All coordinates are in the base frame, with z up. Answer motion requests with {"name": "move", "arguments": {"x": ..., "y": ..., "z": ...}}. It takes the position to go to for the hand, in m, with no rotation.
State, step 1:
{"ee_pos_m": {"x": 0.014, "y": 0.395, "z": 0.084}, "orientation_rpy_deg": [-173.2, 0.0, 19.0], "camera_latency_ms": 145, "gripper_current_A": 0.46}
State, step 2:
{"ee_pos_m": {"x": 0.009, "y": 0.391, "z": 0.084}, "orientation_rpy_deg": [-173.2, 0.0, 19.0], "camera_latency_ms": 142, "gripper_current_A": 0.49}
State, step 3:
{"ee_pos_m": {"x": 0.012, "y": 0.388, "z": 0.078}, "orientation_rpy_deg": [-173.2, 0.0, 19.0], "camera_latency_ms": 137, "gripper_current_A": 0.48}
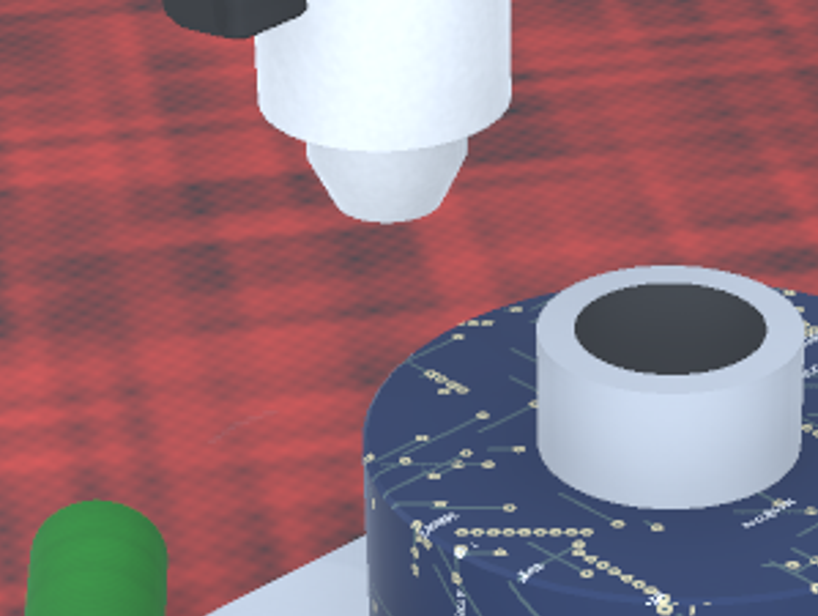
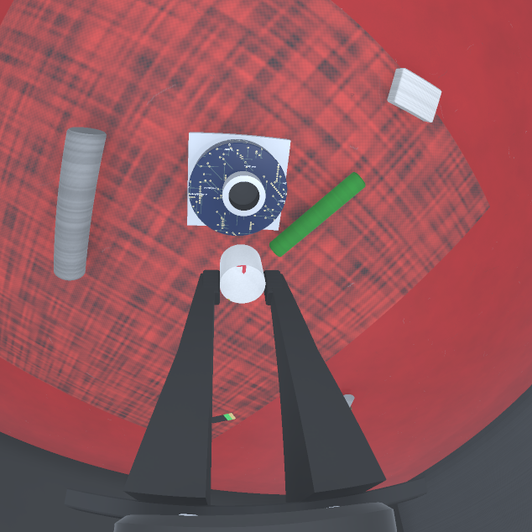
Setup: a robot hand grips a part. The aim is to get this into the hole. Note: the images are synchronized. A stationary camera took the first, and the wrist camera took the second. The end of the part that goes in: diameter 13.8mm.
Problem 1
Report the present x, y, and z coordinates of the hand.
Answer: {"x": 0.012, "y": 0.388, "z": 0.078}
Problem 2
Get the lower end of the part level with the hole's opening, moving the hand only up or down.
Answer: {"name": "move", "arguments": {"x": 0.012, "y": 0.388, "z": 0.078}}
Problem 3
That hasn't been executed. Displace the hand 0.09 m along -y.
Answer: {"name": "move", "arguments": {"x": 0.012, "y": 0.298, "z": 0.078}}
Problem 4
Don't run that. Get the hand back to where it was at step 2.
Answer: {"name": "move", "arguments": {"x": 0.009, "y": 0.391, "z": 0.084}}
